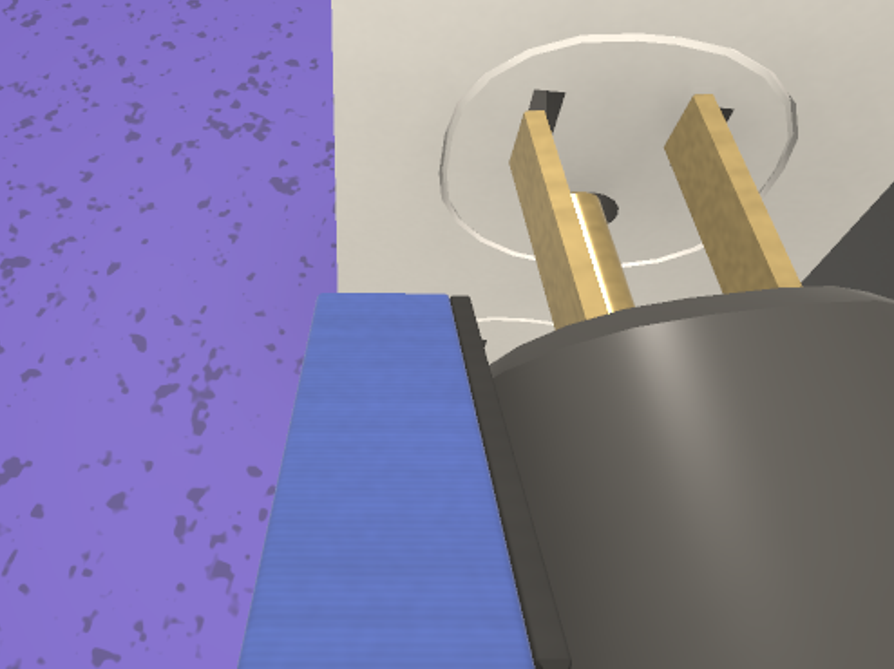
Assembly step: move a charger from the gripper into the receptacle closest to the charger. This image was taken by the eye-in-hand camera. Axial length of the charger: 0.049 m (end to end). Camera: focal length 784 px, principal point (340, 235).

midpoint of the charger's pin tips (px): (587, 164)
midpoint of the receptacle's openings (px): (602, 171)
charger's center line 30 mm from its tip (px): (717, 547)
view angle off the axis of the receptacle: 50 degrees
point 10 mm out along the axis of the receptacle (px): (607, 267)
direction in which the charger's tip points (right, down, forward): [-0.11, -0.86, 0.51]
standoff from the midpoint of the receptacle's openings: 1.7 mm
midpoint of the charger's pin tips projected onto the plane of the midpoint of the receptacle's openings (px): (587, 148)
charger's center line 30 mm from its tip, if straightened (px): (602, 538)

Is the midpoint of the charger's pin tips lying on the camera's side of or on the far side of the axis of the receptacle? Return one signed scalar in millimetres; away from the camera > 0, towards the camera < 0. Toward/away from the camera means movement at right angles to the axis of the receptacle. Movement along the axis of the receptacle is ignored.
-3.0

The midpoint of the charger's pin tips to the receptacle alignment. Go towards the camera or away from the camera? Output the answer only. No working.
away

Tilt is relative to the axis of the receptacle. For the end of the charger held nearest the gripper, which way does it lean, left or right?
right

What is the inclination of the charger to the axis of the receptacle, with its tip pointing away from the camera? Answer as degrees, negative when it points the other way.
-8

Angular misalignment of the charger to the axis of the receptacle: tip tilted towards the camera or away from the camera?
towards
